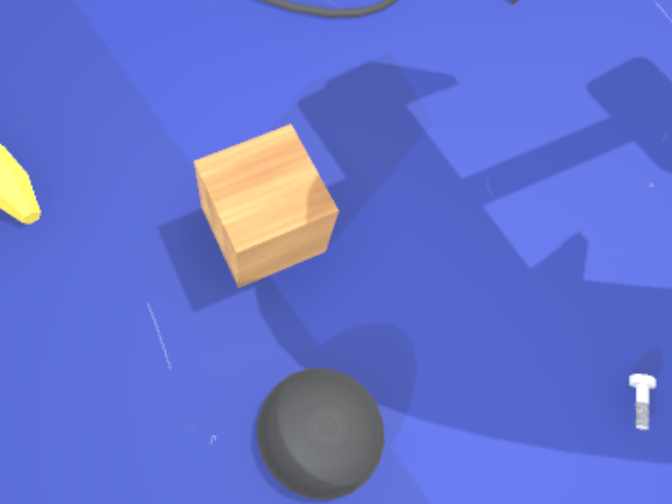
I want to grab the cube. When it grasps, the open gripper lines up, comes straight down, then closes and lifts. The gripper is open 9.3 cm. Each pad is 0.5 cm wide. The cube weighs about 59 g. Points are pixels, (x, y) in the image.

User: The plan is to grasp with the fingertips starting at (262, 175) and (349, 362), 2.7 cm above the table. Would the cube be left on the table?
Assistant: Yes
